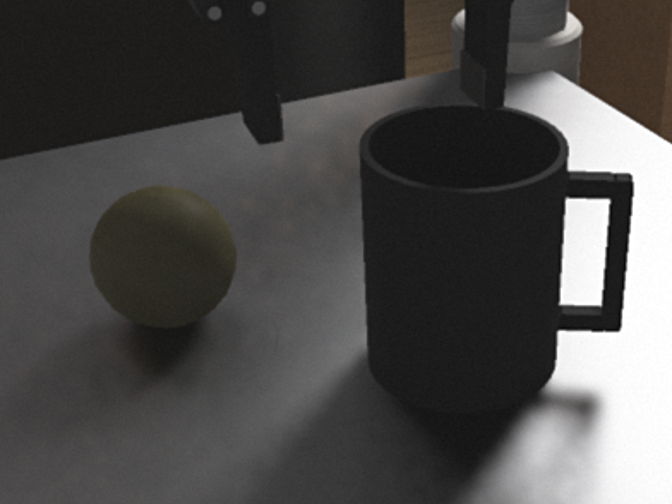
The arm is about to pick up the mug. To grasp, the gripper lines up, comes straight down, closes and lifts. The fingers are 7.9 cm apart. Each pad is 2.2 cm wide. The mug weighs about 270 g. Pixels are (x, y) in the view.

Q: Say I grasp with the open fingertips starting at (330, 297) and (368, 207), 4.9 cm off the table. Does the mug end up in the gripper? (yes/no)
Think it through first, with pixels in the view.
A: Way in: clear.
The fingers overlap it by 5.6 cm from their tips.
They meet a corner or a slope.
That's too steep for friction to hold.
Answer: no
